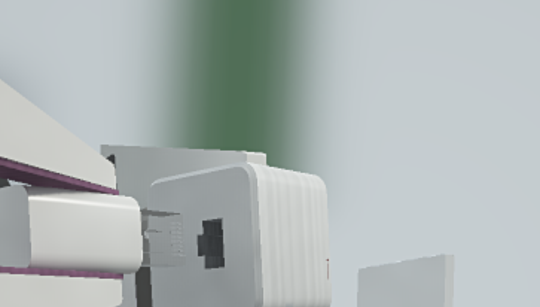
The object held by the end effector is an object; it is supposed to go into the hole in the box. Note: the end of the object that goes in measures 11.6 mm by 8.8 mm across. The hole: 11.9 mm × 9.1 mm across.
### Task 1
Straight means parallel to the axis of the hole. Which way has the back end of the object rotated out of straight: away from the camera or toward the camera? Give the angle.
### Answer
Toward the camera, 2°

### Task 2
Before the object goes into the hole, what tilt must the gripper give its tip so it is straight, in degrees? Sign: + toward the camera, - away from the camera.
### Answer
+2°

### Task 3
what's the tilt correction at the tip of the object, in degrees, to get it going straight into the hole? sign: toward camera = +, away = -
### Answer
+2°

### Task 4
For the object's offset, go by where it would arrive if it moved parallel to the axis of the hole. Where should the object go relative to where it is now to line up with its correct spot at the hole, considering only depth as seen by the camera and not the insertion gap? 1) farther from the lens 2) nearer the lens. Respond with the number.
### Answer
1

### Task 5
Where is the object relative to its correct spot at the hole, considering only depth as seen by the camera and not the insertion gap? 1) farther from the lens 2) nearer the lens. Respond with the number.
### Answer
2
